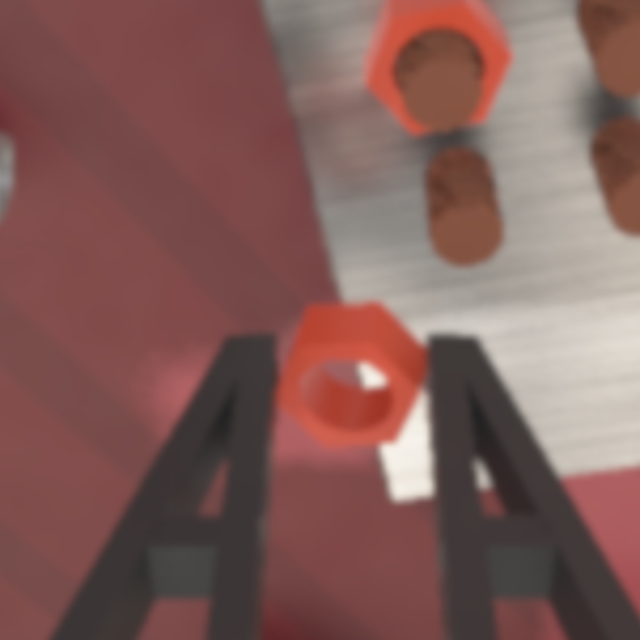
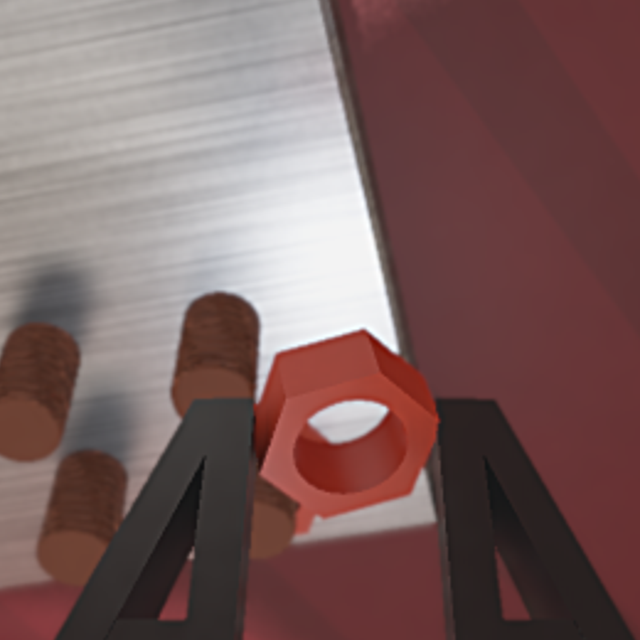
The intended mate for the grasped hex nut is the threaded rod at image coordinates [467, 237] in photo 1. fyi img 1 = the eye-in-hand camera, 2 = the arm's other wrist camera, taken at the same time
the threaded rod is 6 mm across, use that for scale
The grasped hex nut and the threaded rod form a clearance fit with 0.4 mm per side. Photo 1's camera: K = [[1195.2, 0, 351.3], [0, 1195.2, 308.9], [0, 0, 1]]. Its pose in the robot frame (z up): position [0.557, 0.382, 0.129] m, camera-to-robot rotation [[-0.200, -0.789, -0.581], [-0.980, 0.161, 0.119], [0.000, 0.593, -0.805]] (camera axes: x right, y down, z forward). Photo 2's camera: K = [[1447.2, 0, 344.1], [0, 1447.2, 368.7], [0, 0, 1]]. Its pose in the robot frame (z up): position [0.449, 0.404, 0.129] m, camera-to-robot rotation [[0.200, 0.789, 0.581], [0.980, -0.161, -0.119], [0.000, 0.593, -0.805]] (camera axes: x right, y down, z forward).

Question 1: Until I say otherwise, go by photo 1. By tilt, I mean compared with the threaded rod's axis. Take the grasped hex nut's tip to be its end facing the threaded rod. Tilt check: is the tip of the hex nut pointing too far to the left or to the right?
right

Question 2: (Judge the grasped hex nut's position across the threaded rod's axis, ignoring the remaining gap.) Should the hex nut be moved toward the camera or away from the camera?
toward the camera

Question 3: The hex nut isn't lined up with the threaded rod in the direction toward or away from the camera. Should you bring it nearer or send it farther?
Nearer
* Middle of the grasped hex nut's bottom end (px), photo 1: (358, 352)
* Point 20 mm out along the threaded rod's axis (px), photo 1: (491, 408)
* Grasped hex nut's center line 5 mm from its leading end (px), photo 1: (346, 395)
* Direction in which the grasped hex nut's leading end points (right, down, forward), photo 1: [0.17, -0.60, 0.78]
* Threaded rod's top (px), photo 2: (212, 400)
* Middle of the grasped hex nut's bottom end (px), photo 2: (336, 398)
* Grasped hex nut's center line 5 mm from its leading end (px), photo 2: (350, 447)
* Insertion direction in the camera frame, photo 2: [0.00, -0.59, 0.81]
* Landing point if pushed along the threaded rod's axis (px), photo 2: (337, 332)
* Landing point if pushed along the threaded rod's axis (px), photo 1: (357, 297)
